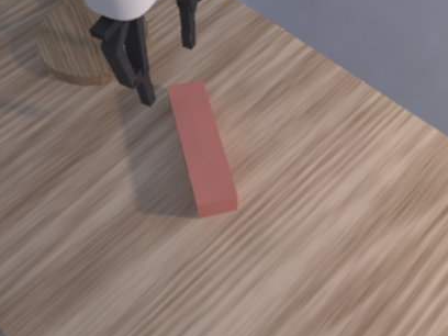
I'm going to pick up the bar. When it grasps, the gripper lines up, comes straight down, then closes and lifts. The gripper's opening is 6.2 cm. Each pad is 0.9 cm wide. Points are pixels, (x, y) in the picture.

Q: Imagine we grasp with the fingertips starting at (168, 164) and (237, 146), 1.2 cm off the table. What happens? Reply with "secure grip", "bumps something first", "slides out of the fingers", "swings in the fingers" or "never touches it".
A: secure grip
